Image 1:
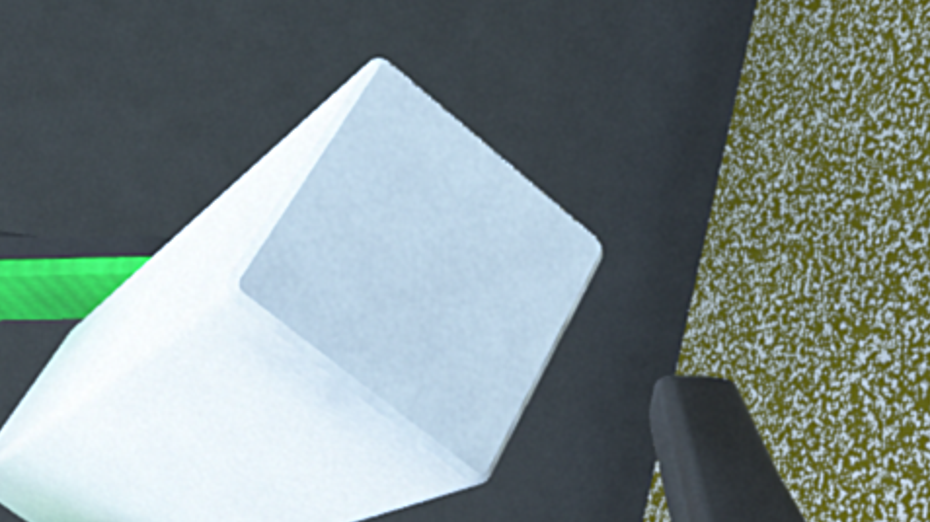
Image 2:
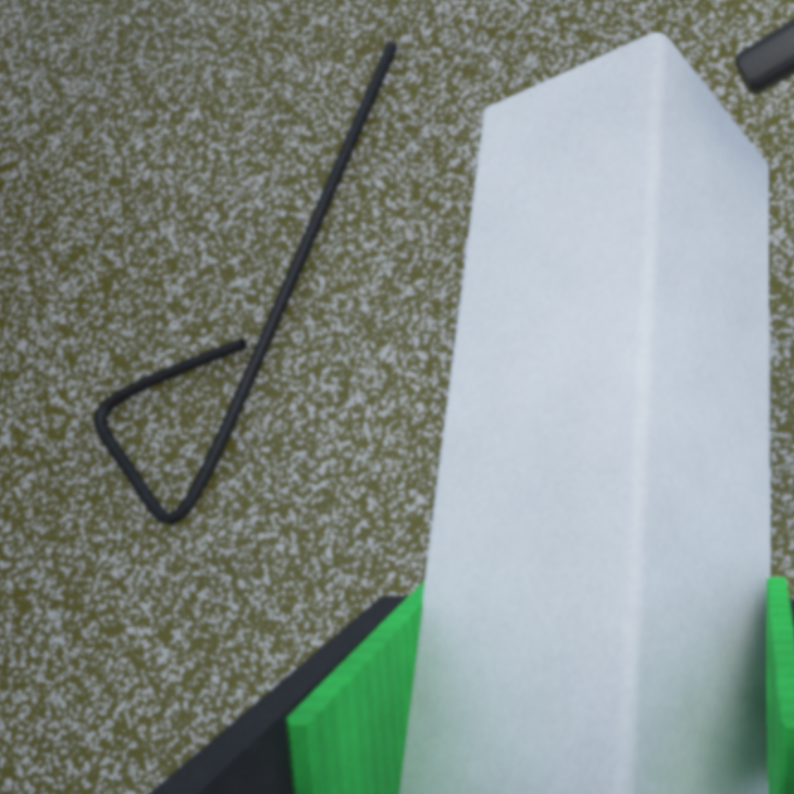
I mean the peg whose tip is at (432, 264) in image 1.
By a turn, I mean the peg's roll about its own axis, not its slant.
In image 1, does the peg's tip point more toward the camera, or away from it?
toward
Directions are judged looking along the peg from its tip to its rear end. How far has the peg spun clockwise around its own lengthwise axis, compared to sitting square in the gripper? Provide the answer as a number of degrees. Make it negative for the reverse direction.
+29
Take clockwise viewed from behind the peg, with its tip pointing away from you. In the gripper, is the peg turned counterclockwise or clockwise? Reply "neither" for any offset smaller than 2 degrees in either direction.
counterclockwise
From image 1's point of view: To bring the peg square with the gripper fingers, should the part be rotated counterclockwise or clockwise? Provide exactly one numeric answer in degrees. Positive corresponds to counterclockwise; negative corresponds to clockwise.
+29
